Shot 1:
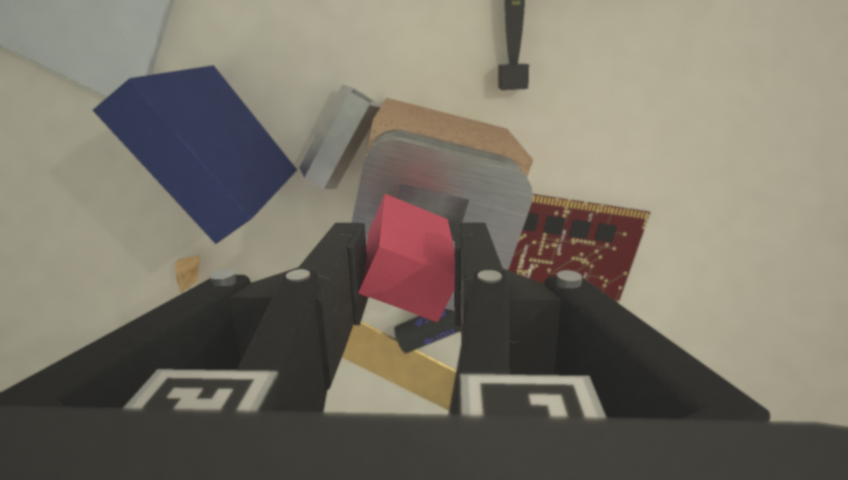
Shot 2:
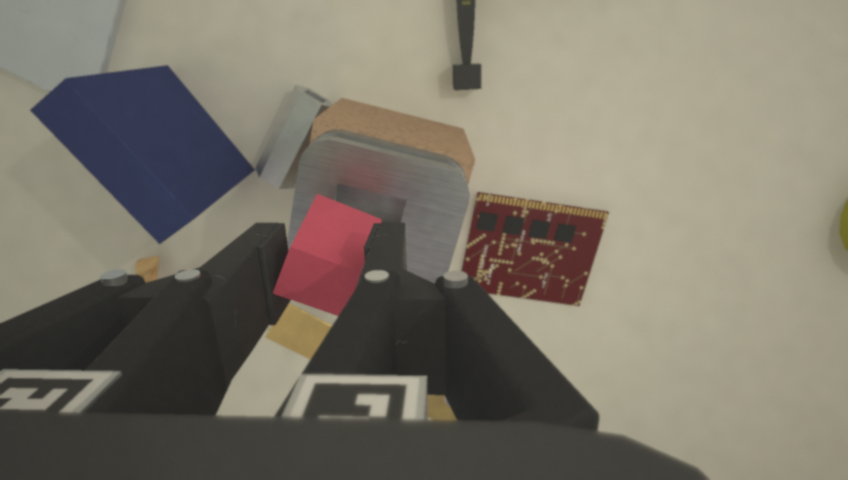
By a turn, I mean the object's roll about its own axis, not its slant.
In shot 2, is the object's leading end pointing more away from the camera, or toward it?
Away
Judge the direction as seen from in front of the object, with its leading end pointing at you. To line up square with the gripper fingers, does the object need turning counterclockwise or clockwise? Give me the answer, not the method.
Clockwise
